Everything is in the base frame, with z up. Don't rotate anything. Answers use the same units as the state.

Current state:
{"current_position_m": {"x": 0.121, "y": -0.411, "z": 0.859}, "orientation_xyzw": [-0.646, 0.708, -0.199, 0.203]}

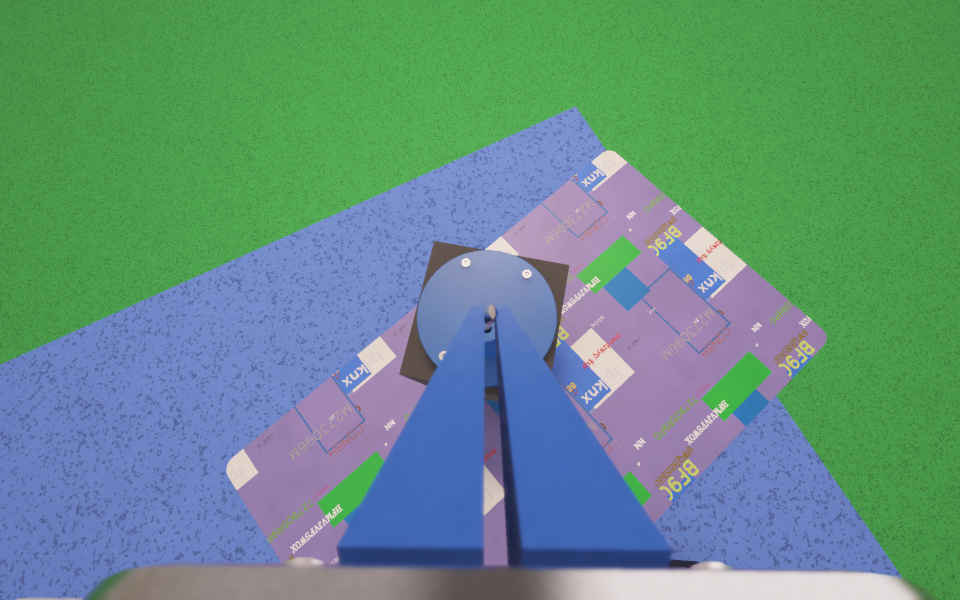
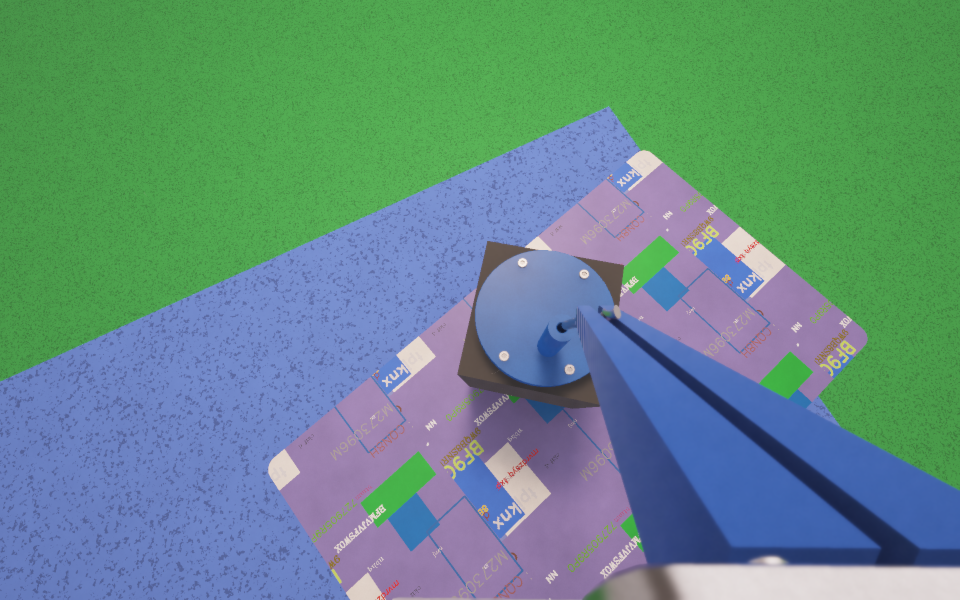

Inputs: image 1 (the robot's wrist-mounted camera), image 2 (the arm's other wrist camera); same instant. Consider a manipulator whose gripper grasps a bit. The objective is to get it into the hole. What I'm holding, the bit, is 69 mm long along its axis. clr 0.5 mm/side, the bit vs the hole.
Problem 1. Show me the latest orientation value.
[-0.646, 0.708, -0.199, 0.203]
